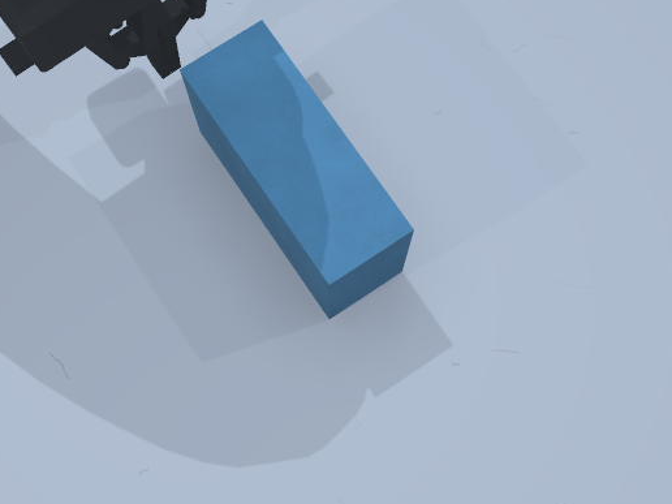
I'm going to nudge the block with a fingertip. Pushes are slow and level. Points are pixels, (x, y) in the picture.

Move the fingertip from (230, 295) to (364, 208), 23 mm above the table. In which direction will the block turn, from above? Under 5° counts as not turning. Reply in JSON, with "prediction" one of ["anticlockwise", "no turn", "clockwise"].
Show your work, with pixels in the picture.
In the picture, it goes mostly right.
The center of mass is at (297, 176). Projected to the push's height, it's at (297, 184).
The push's line passes below the center of mass.
Pushing right, below the center of mass, turns it counterclockwise.
Answer: {"prediction": "anticlockwise"}
